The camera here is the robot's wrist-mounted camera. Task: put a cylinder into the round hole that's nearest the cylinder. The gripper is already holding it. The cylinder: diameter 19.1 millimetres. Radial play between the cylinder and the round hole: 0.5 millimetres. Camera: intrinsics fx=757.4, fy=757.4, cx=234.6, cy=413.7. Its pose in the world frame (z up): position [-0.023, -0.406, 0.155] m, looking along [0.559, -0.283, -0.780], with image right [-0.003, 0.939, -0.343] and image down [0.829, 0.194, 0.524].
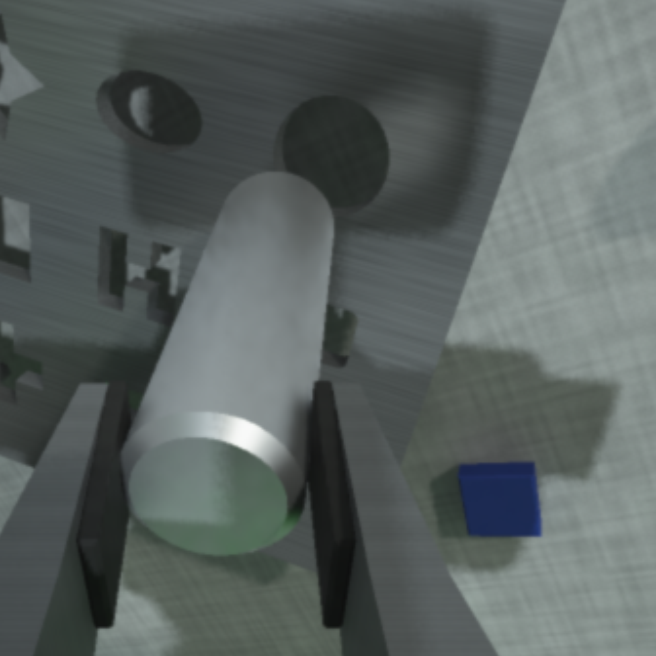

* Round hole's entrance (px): x=330, y=158
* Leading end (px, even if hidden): x=277, y=224
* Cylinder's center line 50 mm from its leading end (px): x=233, y=397
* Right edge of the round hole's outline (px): x=389, y=164
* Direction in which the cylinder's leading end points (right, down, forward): [0.15, -0.60, 0.79]
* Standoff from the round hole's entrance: 0.010 m
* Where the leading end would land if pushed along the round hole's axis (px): x=293, y=206
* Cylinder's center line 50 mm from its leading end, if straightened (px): x=148, y=365
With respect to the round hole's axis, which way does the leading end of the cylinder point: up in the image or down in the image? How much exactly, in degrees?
Up, 3.3 deg
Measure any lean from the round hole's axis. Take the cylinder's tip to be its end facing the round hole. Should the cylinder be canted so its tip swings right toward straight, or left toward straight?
Right
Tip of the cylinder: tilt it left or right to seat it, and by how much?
Right by 11.6°
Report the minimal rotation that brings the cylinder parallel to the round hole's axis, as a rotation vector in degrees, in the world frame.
[12, -3, 0]
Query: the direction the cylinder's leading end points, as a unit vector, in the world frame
[-0.06, -0.20, -0.98]
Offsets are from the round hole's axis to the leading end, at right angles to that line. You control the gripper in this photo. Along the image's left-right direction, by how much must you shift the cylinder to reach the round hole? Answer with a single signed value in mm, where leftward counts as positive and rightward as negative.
-6 mm
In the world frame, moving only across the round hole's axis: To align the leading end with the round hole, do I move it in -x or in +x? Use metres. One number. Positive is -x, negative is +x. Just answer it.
+0.009
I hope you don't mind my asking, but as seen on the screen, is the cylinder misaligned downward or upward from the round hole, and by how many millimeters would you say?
Downward, 9 mm
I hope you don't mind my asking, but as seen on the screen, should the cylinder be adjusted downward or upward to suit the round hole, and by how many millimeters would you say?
Upward, 9 mm
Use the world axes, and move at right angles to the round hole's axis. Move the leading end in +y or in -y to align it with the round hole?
+y
